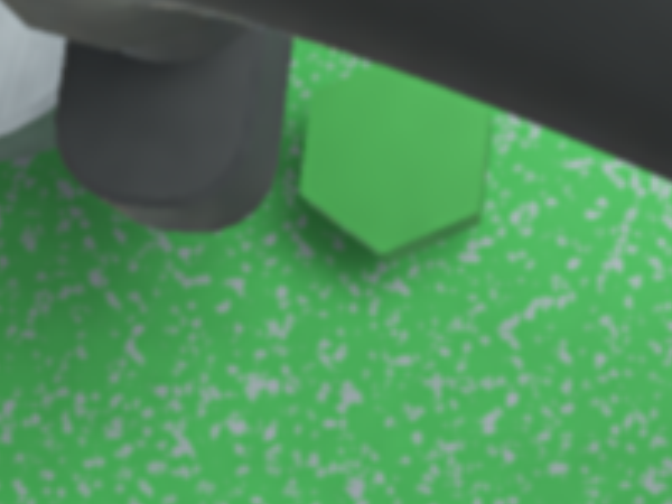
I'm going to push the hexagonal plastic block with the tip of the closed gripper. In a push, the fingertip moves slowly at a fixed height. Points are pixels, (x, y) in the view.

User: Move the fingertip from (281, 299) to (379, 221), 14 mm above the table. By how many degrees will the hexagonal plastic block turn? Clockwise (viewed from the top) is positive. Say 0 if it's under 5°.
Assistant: -23
